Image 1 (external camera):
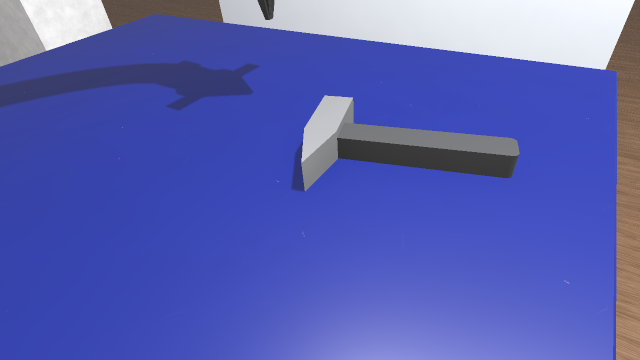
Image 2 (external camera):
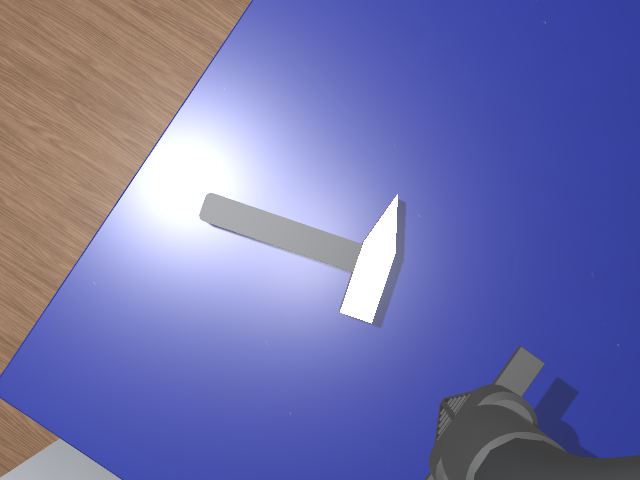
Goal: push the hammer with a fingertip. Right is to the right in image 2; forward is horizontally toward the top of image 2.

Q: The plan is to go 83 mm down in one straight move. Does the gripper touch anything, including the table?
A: No.
